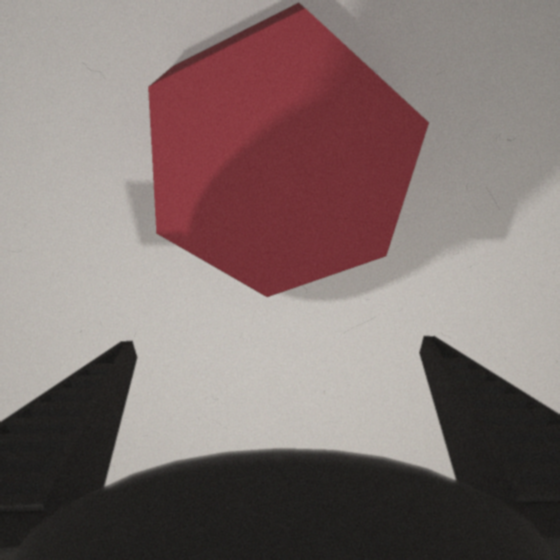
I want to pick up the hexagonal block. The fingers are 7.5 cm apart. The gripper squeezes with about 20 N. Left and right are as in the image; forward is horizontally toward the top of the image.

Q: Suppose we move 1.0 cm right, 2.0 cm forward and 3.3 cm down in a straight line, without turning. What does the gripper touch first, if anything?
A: The hexagonal block
